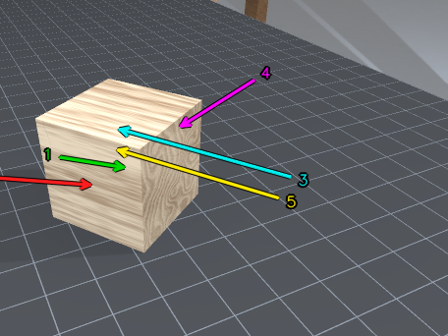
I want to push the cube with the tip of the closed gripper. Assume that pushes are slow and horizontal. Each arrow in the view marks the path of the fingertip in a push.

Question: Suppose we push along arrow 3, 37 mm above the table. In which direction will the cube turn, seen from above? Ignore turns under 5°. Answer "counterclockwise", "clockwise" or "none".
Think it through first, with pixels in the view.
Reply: The push goes from (290, 176) to (120, 129).
In the view, it goes mostly left.
The center of mass is at (125, 160). Projected to the push's height, it's at (123, 130).
The push's line passes through the center of mass.
Pushing left, through the center of mass, slides it with almost no turn.
Answer: none
